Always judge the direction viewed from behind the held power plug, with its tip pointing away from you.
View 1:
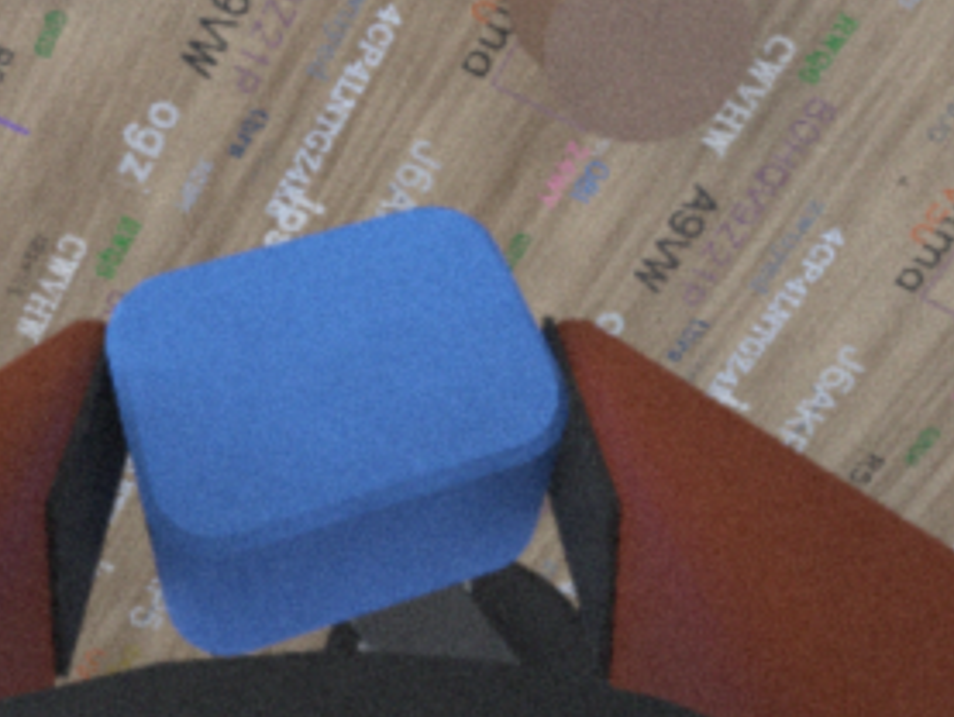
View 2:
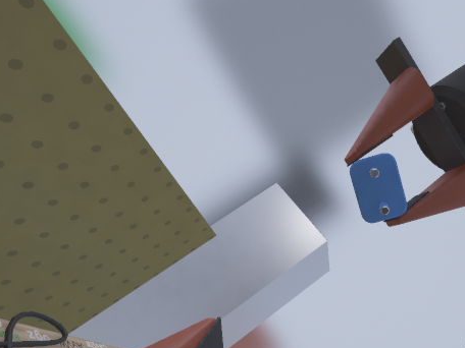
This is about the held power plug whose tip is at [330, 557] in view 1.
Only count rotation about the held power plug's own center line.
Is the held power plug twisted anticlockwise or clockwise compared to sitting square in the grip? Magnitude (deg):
17.9° anticlockwise

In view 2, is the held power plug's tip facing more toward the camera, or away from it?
Toward
